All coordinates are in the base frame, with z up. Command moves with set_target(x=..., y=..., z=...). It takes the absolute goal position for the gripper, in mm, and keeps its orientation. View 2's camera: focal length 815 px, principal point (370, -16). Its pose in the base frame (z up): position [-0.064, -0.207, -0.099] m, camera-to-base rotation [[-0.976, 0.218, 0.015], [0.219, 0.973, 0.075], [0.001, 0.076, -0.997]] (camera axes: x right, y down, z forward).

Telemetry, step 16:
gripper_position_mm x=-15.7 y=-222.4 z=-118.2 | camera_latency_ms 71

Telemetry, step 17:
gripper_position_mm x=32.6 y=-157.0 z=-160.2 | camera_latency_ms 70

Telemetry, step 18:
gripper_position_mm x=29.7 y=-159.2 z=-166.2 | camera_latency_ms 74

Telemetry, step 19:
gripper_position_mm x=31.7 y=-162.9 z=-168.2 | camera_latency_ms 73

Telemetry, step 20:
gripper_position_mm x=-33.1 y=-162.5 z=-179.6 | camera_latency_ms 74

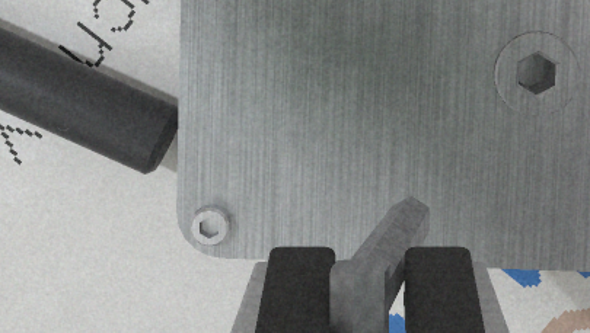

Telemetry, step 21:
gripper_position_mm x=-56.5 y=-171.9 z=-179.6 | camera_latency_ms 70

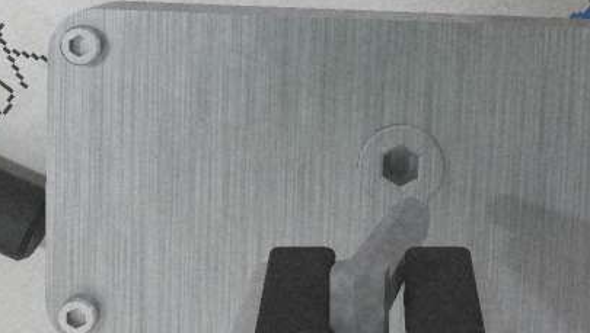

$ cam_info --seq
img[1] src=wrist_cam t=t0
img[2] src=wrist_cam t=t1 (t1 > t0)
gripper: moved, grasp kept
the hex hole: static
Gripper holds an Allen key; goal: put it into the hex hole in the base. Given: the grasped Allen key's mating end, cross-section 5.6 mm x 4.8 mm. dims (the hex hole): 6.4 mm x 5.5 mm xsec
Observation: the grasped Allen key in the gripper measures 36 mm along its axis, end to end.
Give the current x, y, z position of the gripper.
x=-56.5 y=-171.9 z=-179.6
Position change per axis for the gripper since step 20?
x=-23.4 y=-9.4 z=0.0
